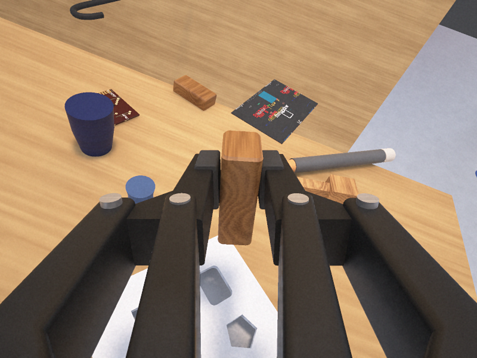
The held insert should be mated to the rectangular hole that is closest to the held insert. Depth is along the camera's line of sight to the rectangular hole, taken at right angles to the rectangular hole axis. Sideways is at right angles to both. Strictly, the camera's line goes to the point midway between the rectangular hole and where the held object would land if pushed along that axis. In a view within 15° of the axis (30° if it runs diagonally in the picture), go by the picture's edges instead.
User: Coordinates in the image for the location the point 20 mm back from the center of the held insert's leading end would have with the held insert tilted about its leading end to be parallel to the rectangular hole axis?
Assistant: [248, 196]
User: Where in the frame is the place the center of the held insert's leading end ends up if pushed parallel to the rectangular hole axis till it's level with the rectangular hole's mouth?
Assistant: [210, 283]
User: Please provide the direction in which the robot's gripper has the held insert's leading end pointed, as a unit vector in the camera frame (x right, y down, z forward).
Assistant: [-0.07, 0.80, 0.60]
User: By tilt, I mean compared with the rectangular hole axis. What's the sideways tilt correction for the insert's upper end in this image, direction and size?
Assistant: Right, 13°
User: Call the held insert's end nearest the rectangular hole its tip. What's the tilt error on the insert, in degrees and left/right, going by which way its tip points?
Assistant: 13° right
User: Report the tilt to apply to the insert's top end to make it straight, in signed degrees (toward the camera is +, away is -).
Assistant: +9°
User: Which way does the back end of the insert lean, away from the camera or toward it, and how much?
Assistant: Away from the camera, 9 degrees.
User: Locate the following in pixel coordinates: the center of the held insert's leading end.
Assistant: [234, 228]
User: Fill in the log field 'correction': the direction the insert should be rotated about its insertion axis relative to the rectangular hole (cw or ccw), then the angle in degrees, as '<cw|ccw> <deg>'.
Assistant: ccw 36
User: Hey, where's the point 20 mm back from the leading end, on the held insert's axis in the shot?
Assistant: [238, 185]
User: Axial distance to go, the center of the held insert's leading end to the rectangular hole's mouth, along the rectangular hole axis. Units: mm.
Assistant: 55 mm
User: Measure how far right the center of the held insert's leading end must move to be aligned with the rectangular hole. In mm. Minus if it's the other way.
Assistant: +2
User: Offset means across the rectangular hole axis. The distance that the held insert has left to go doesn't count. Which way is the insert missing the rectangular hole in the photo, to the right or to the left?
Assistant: It's missing it to the left.
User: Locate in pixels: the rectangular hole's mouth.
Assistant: [214, 284]
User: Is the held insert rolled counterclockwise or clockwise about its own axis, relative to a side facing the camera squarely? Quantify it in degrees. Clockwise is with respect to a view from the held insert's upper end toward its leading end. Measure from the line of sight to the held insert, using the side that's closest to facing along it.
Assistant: counterclockwise, 3 degrees
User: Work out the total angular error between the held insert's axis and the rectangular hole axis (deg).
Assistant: 16 degrees
